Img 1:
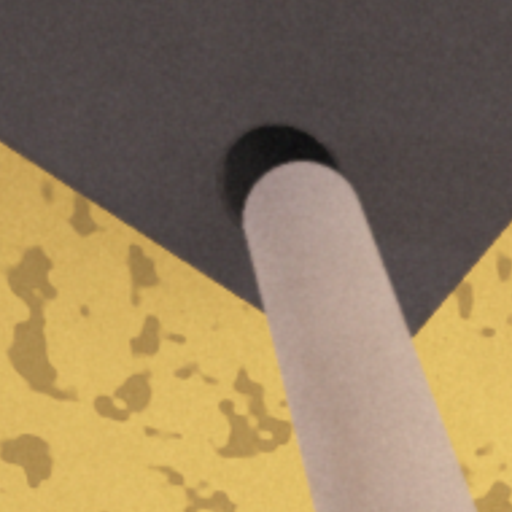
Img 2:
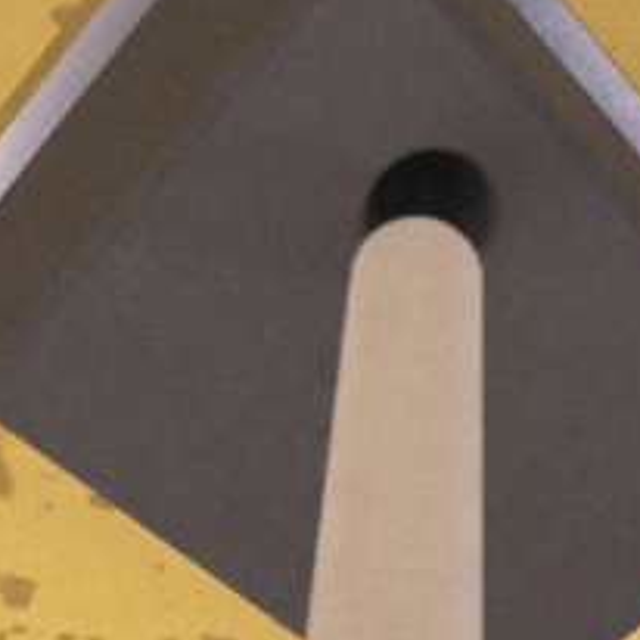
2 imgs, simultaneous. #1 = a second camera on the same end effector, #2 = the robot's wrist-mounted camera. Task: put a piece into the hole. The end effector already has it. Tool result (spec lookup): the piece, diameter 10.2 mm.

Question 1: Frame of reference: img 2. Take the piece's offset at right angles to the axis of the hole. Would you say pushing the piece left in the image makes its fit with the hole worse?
Yes
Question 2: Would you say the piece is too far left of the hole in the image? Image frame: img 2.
Yes
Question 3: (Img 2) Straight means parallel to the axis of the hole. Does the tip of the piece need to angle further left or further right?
Further left
